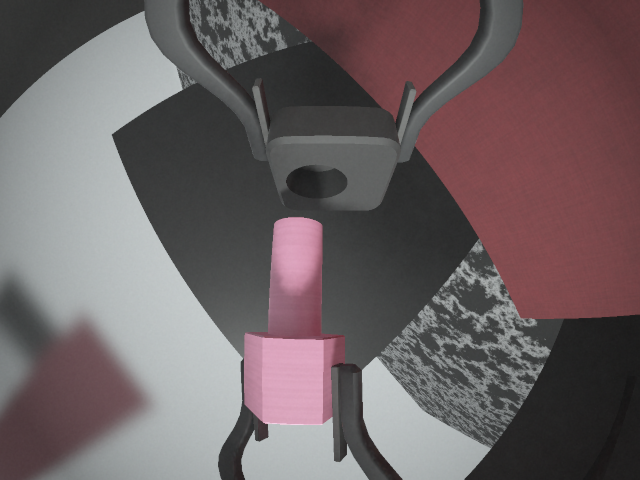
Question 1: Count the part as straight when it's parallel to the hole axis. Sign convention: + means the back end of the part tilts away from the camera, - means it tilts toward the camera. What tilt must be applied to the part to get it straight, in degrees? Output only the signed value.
-2.3

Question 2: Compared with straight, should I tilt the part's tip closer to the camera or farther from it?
Farther from the camera.

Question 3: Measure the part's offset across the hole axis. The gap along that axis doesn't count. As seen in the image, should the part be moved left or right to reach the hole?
Right

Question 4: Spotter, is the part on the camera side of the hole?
No
